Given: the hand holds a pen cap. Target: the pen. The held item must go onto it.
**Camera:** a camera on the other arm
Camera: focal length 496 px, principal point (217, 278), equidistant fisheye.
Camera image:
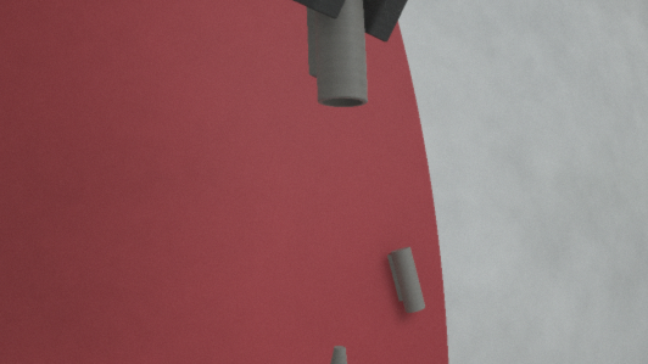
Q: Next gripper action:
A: Move the pen cap 0.5 mm to the right and 3.0 mm toward the viewer. Then slide it straight on.
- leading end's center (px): (342, 102)
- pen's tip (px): (339, 347)
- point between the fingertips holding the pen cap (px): (335, 18)
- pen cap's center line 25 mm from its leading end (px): (339, 16)
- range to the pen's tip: 13.6 cm
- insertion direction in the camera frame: [0.00, 0.99, 0.15]
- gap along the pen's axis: 65.8 mm
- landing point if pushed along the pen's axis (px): (338, 344)
